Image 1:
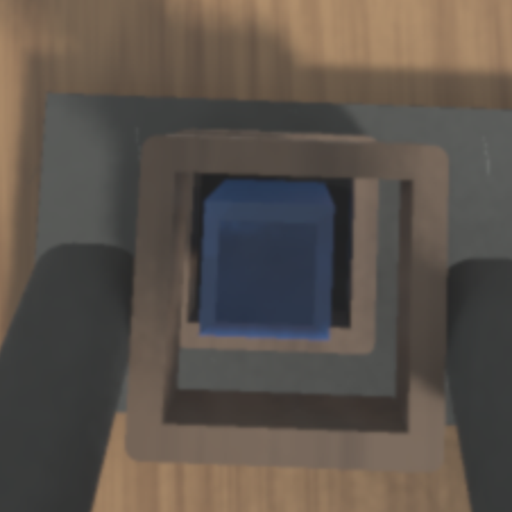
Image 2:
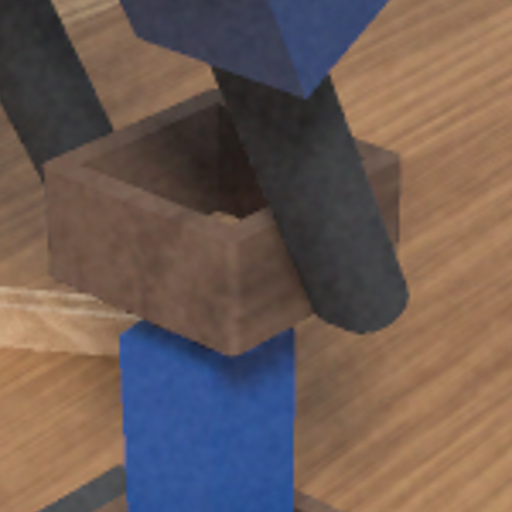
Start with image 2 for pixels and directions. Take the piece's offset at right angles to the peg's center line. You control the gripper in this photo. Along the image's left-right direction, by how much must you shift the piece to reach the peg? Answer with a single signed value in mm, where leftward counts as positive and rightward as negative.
+2 mm

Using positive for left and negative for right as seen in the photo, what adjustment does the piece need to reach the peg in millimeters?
+2 mm

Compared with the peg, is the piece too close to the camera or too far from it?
Too close

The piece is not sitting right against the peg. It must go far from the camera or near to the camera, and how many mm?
Far from the camera, by 2 mm.
